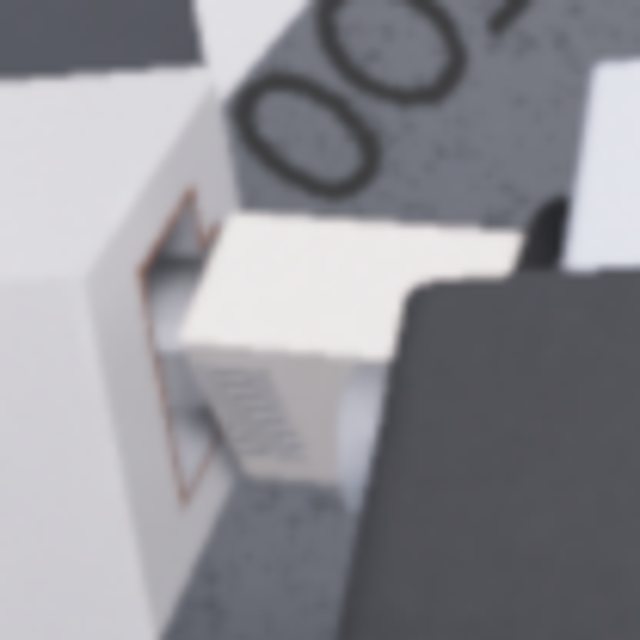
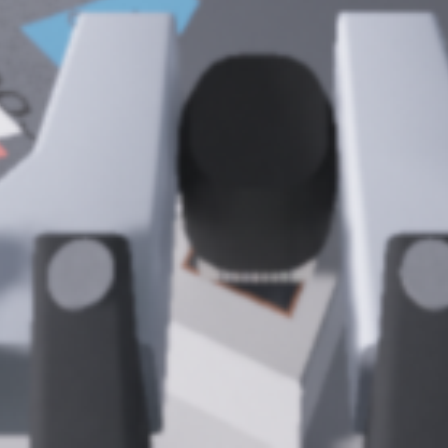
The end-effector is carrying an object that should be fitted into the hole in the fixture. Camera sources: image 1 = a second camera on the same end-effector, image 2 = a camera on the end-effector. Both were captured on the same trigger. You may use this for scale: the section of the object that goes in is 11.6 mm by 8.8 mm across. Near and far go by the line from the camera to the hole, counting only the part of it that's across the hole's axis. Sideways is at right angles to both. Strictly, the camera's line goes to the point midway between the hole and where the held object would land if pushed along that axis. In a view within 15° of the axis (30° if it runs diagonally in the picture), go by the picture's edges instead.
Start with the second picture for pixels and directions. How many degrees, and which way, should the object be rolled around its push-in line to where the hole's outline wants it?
24° clockwise.
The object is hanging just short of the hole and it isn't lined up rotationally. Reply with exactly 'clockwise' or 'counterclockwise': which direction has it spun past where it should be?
counterclockwise
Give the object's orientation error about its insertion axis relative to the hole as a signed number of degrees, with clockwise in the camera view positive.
-24°
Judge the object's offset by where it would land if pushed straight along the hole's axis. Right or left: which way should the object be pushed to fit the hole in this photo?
It should be pushed to the left.
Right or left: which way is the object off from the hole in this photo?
It's off to the right.
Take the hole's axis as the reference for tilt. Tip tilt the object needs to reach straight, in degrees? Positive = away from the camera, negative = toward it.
-9°
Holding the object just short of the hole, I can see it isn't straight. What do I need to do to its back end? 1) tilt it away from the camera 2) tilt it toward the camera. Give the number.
1
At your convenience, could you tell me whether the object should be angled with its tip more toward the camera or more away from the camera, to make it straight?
Toward
